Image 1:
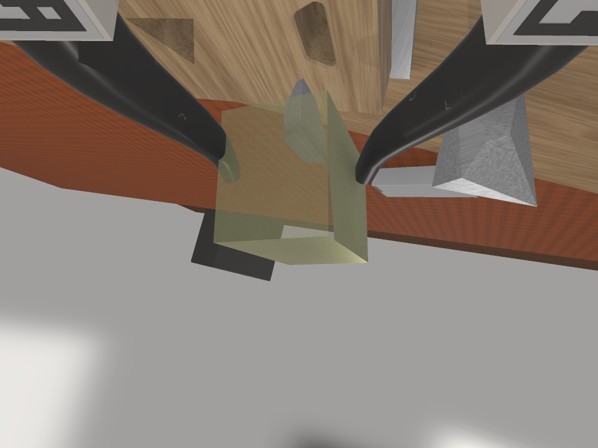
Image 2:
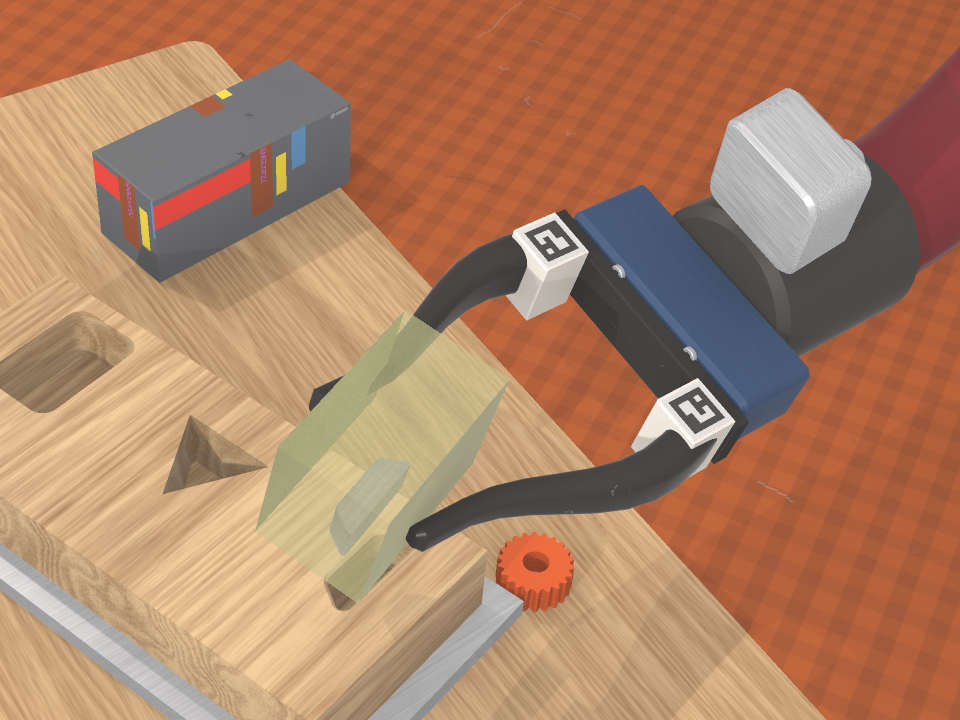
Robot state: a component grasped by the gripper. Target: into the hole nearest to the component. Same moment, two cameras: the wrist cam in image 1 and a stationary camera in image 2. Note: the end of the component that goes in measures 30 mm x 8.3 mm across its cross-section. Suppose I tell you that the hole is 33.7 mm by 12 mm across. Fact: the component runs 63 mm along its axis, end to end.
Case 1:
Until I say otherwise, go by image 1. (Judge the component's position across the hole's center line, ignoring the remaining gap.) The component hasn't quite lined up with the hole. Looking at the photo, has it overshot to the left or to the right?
It has overshot to the right.
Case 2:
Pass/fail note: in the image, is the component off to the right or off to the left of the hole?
Off to the right
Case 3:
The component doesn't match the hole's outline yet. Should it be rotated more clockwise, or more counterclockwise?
It should be rotated more clockwise.
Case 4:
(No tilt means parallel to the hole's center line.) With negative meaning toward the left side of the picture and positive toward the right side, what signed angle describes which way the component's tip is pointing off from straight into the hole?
-12°
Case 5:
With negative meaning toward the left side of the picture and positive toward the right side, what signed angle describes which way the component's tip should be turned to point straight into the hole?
+12°
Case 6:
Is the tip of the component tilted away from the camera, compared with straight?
Yes
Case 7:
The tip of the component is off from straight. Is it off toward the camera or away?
away
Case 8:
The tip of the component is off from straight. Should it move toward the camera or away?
toward
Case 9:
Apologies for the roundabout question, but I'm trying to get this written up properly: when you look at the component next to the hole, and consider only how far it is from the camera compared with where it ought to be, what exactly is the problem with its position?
It's too far from the camera
